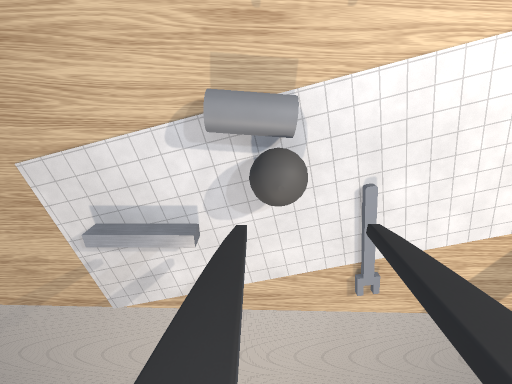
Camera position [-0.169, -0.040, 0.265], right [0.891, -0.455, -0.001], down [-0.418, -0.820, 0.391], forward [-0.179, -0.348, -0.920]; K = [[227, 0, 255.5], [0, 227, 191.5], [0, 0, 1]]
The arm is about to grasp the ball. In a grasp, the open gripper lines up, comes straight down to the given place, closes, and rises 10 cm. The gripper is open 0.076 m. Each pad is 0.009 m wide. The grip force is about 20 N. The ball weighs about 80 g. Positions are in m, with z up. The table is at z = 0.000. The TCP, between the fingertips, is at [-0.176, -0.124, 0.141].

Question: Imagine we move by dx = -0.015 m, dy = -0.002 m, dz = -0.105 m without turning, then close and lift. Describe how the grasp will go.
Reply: It's held firmly, and lifts cleanly.
